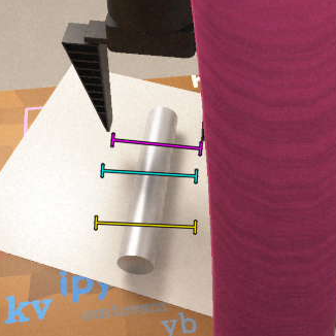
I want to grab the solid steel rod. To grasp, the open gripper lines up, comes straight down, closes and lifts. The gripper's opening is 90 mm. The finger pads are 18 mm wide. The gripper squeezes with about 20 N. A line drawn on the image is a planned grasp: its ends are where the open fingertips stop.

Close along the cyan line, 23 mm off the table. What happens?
It slips out of the fingers as they lift.
